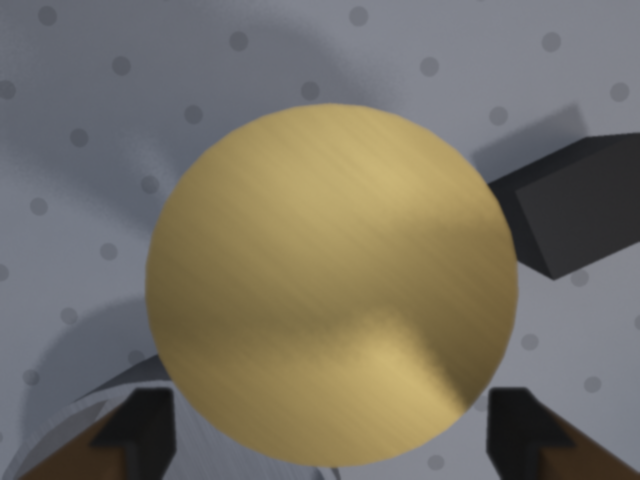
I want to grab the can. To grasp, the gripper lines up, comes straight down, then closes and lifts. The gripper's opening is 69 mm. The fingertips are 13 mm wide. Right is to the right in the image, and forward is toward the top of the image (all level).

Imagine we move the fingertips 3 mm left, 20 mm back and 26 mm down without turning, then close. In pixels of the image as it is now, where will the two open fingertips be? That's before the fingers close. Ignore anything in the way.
(194, 442) and (442, 443)

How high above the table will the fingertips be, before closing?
77 mm

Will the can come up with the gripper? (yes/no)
no
